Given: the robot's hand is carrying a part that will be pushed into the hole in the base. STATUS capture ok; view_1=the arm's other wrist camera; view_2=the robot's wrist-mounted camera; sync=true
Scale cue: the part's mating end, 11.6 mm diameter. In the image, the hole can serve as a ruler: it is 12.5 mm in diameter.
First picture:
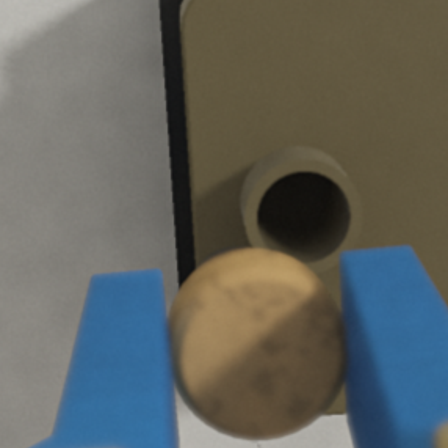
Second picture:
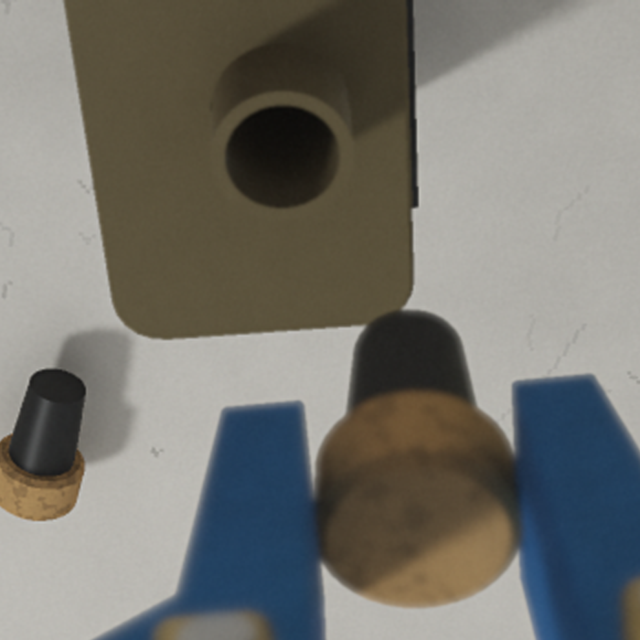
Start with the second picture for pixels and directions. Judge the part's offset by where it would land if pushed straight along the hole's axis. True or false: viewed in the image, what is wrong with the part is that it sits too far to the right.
True
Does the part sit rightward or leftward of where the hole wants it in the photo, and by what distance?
Rightward, 11 mm
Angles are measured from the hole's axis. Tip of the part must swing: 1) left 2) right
1
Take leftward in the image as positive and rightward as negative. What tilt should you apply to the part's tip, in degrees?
3°
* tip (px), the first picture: x=236, y=291
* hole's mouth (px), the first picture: x=303, y=217
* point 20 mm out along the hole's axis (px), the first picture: x=318, y=249
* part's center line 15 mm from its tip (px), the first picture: x=250, y=328
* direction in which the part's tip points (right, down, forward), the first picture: [-0.03, -0.24, 0.97]
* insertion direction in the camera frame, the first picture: [0.02, -0.25, 0.97]
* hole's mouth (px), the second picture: x=282, y=157
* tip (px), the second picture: x=408, y=355
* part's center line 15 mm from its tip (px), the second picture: x=414, y=459
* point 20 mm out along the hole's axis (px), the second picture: x=286, y=253
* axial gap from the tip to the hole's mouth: 39 mm
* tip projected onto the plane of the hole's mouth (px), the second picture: x=380, y=151
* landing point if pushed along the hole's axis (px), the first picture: x=224, y=221
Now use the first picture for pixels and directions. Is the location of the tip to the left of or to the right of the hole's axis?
left
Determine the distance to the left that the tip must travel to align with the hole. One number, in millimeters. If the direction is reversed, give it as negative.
-11
